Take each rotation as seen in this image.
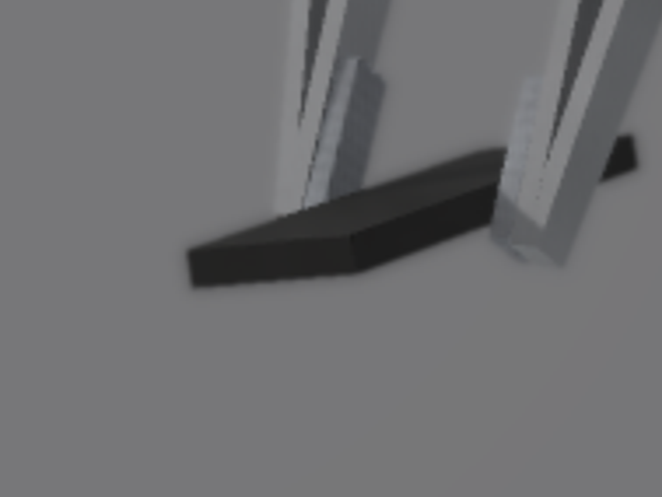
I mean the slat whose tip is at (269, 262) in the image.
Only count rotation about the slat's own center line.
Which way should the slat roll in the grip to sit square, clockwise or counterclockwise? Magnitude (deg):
12° clockwise
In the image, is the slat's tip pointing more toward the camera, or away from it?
Toward
